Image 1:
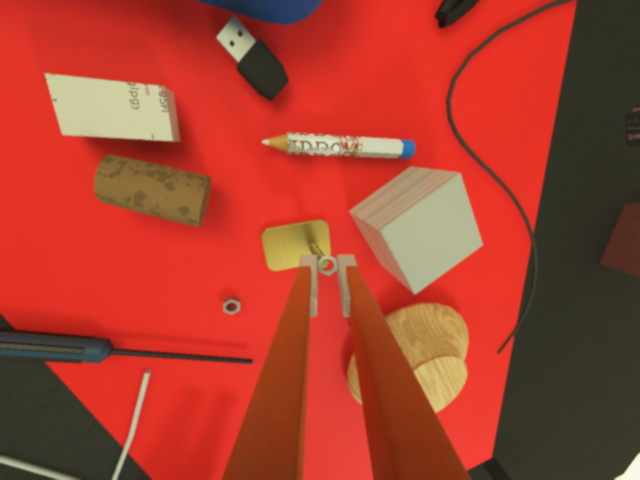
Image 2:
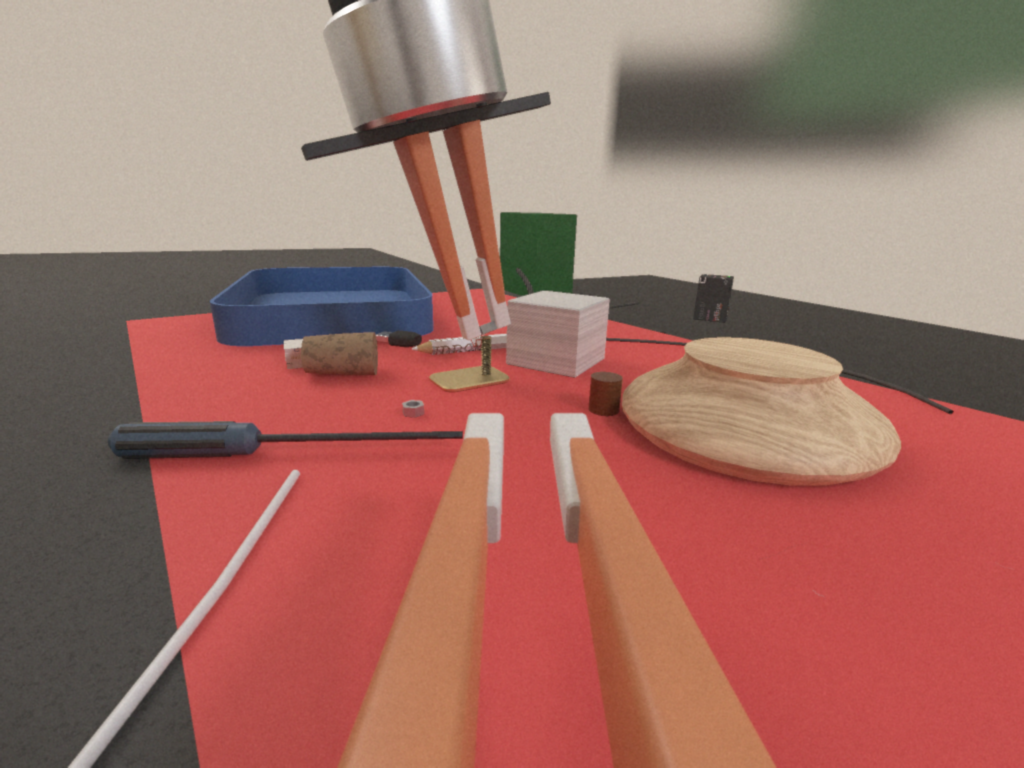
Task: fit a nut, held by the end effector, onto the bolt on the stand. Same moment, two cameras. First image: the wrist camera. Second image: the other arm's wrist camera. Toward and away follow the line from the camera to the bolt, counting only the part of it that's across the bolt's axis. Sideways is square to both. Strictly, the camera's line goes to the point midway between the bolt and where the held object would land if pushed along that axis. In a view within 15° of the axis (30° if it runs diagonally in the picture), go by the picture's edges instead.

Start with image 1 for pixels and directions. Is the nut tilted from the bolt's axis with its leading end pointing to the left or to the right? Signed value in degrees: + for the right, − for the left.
2

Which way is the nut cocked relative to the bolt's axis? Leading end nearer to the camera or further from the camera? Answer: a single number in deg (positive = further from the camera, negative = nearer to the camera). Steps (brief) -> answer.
Leading end at [327, 264]
10 mm back along its center line: [327, 266]
If it were straight, that would be at [333, 273]
The difference has a component of 7.5 px nearer to the camera
At about 1.7 px/mm, that's 7.5 / 1.7 = 4.4 mm
Its rear end leans asin(4.4 / 10) = 26° that way, so its leading end points further from the camera
Answer: 26

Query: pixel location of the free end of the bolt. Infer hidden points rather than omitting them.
[323, 263]

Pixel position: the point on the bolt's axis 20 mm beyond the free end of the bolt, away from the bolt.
[335, 281]

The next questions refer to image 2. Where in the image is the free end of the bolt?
[486, 336]

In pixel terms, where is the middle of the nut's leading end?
[488, 332]

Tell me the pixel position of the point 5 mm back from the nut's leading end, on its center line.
[485, 324]

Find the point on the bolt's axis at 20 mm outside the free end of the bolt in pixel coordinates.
[486, 301]

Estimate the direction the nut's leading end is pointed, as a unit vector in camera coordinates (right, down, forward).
[0.36, 0.93, 0.09]

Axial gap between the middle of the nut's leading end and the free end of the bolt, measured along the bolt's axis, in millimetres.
2.2 mm

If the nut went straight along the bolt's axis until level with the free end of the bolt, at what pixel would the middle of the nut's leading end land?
[488, 336]

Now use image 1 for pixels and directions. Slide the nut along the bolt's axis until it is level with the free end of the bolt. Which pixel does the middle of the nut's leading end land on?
[326, 262]
